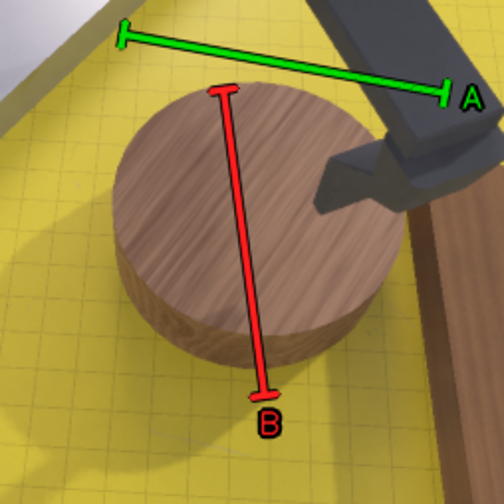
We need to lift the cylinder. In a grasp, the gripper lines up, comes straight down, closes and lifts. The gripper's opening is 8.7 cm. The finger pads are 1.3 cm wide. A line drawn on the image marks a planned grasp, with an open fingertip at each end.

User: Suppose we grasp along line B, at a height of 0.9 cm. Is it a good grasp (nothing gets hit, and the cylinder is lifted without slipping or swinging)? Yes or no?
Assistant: Yes
